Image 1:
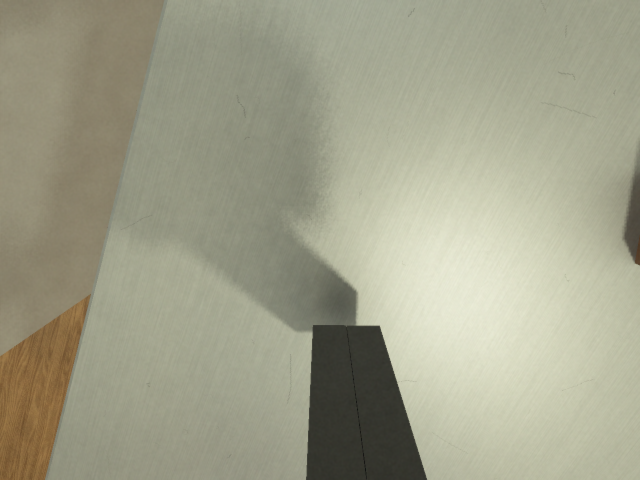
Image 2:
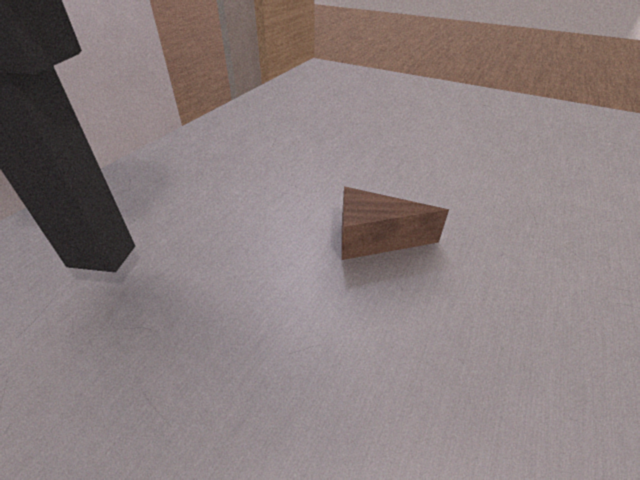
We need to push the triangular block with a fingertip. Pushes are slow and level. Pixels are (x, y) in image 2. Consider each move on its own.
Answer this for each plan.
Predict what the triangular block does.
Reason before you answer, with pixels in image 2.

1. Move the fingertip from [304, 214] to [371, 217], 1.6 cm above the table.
Center of mass: [376, 223]
The line of the push goes through the center of mass.
That leaves almost no lever to turn it.
Answer: It slides along with almost no turn.

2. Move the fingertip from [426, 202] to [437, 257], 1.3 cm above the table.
Center of mass: [376, 223]
Looking along the push, its line passes 3.0 cm left of the center of mass.
Pushing on the left turns it clockwise.
Answer: It slides, and turns clockwise by about 55° (seen from above).
